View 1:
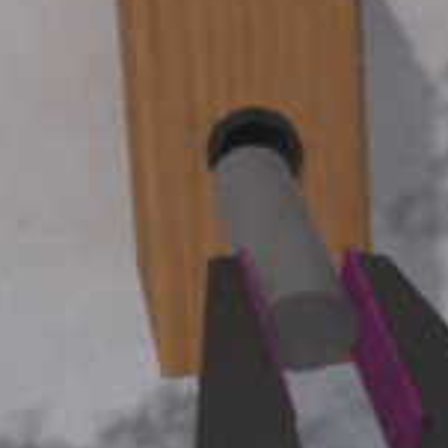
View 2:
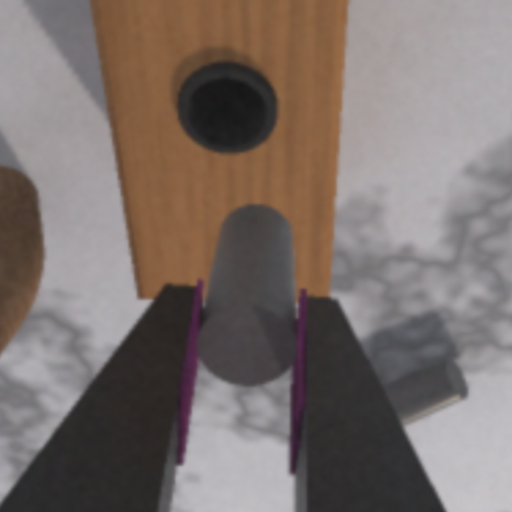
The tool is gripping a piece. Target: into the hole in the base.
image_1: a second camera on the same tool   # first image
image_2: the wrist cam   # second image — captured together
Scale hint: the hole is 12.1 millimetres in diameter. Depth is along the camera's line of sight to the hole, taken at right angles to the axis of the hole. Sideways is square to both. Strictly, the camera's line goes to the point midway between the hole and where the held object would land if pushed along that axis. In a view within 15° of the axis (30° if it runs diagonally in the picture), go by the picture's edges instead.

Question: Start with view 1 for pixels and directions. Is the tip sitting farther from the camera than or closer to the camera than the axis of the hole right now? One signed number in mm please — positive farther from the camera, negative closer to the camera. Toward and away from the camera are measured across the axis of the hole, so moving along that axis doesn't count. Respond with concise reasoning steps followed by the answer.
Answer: View 1: tip at [250, 177], hole at [255, 156]
View 2: tip at [256, 237], hole at [227, 113]
Let g be the gap along the axis, d the offset away from view 1's camera, and s the offset to the right in view 1
s ≈ -2.1 mm
In view 1 it looks 2.1 mm out along the axis: 0.5 g + 0.87 d + 0.01 s = 2.1
In view 2 it looks 16.4 mm out along the axis: 0.57 g - 0.72 d + 0.39 s = 16.4
Solving: g = 19.3 mm, d = -8.6 mm
=> -8.6

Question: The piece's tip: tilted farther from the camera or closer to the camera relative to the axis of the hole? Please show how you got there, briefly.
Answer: Tip at [250, 177]
20 mm back along its center line: [289, 287]
If it were straight, that would be at [289, 258]
The difference has a component of 28.4 px farther from the camera
At about 7.5 px/mm, that's 28.4 / 7.5 = 3.8 mm
Its rear end leans asin(3.8 / 20) = 11° that way, so its tip points closer to the camera
=> closer
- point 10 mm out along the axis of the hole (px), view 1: [271, 188]
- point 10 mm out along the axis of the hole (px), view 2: [222, 155]
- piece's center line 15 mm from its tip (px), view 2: [251, 294]
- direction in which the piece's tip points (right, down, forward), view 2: [0.05, -0.67, 0.74]
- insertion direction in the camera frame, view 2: [0.05, -0.80, 0.59]
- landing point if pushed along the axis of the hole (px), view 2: [261, 153]
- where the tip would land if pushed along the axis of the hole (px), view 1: [221, 117]
